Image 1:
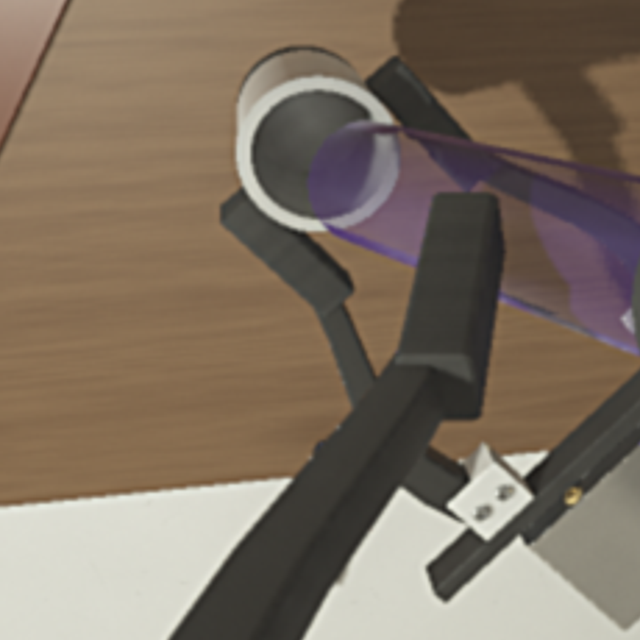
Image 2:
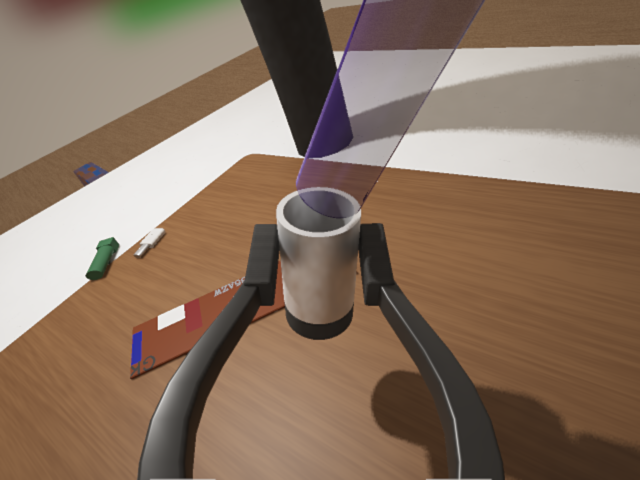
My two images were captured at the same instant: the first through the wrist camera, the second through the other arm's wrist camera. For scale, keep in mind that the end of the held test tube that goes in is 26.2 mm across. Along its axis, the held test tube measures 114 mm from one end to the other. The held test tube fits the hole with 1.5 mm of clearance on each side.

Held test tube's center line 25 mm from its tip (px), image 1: [424, 199]
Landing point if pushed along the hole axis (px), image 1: [358, 168]
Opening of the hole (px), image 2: [318, 210]
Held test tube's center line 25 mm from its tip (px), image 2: [354, 140]
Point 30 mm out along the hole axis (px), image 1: [331, 186]
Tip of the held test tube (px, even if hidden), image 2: [329, 192]
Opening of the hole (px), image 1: [320, 155]

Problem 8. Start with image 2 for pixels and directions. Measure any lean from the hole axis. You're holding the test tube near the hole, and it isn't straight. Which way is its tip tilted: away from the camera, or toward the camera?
away

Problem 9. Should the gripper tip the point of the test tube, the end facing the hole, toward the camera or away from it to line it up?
Toward the camera

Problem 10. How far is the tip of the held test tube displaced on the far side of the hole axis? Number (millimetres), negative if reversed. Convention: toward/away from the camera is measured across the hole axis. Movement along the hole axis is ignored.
-7.5

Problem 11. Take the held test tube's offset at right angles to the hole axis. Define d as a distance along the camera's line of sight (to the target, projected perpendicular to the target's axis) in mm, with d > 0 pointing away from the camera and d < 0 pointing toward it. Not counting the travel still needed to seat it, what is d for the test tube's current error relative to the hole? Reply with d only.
-7.5
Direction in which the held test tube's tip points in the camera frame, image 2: [-0.30, 0.59, 0.75]
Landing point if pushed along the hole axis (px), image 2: [328, 221]
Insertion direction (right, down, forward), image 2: [0.01, 0.77, 0.64]
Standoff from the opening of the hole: 13.3 mm

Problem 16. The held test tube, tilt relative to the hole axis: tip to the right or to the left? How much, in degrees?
18° left

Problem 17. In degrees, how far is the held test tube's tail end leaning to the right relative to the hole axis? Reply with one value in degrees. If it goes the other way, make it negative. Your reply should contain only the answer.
18
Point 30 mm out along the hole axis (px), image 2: [318, 141]

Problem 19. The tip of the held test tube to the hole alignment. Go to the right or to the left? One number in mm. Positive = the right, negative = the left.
-4.1

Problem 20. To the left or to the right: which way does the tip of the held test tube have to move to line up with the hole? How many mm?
4.1 mm left
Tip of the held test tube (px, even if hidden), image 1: [364, 181]
